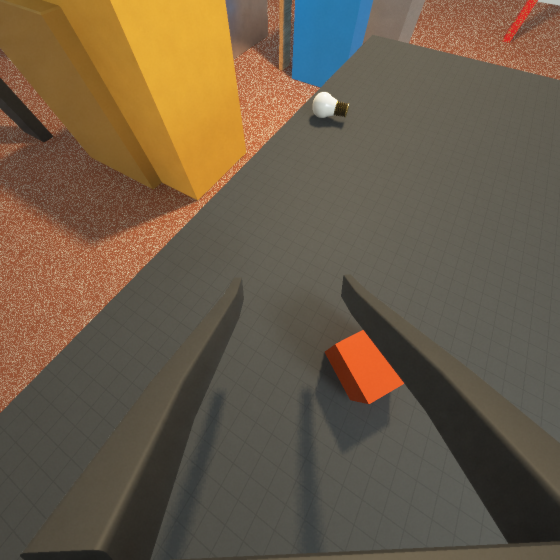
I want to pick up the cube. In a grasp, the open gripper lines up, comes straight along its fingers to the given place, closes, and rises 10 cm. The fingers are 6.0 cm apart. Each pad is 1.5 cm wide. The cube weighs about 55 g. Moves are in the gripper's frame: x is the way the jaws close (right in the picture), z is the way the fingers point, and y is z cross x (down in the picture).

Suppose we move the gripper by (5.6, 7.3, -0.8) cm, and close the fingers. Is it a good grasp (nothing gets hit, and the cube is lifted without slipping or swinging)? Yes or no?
Yes
